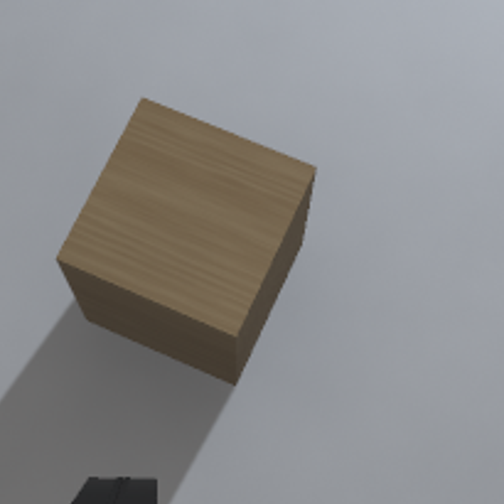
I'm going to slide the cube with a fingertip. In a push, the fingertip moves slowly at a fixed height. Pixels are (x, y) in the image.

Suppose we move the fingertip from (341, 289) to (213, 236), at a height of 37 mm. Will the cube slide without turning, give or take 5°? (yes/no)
yes
